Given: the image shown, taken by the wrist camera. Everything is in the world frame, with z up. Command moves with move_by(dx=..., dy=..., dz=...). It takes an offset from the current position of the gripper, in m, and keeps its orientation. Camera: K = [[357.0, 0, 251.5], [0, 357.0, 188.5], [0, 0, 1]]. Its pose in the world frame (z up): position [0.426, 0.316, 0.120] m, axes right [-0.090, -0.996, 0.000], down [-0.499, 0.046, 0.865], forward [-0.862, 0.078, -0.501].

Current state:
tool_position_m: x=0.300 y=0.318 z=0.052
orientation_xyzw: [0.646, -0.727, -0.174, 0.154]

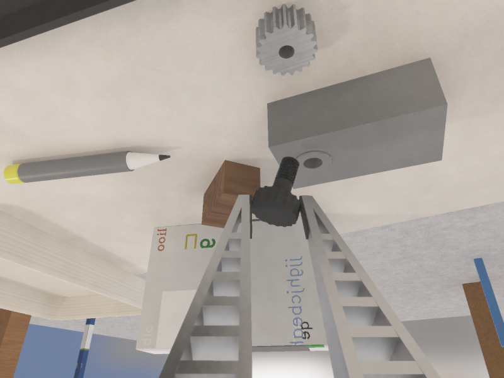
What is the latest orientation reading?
[0.646, -0.727, -0.174, 0.154]
